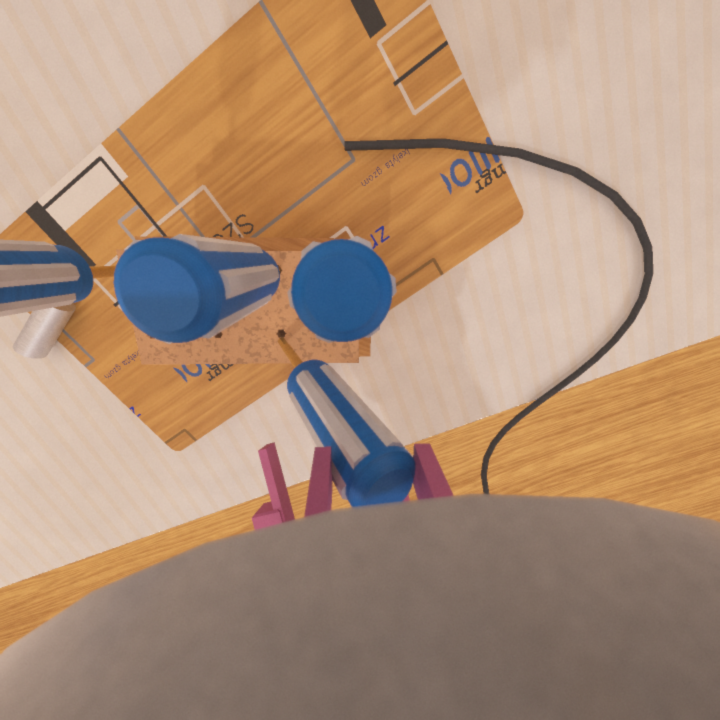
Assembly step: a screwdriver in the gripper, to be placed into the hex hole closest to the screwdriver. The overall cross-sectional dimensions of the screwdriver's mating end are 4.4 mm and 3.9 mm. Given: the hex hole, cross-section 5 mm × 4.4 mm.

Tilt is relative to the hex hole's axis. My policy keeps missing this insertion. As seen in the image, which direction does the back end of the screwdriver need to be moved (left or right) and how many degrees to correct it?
Left, 24 degrees
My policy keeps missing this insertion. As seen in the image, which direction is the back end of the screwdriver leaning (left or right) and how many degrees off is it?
Right, 24 degrees
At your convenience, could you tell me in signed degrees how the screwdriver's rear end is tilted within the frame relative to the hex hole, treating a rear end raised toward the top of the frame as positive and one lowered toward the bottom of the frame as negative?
-7°
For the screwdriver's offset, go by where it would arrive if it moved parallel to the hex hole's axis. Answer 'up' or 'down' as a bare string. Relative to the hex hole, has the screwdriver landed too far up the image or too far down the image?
down
